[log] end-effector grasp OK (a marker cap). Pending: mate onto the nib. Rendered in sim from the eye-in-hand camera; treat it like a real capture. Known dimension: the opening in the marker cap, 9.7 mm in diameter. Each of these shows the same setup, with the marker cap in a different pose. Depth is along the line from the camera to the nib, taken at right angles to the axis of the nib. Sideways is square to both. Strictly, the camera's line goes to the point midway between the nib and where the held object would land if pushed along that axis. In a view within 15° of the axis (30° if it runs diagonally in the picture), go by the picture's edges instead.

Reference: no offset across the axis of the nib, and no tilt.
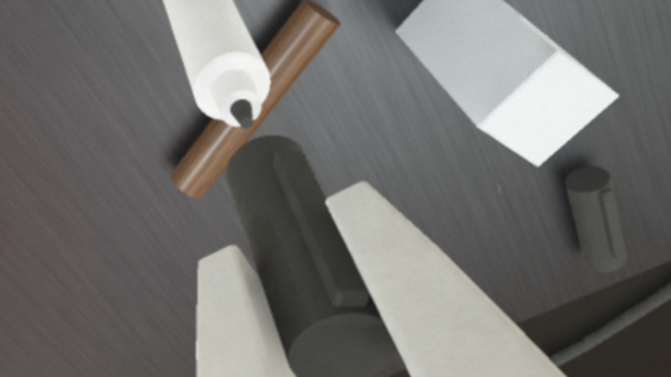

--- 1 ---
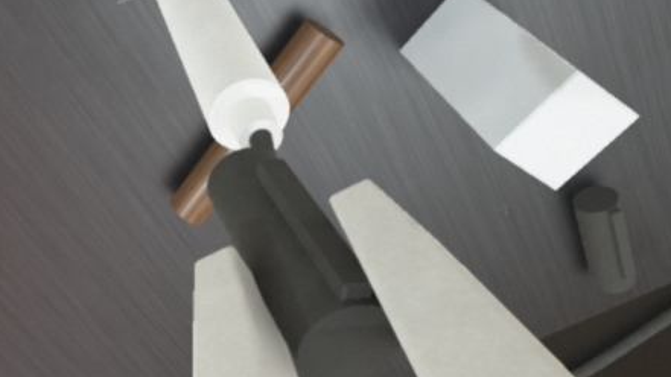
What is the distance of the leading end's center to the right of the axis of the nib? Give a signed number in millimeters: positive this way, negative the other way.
-5.3
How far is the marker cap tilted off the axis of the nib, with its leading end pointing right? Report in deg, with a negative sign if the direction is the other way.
-4.8
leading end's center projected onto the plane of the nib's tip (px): x=240, y=171
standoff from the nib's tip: 3.3 mm
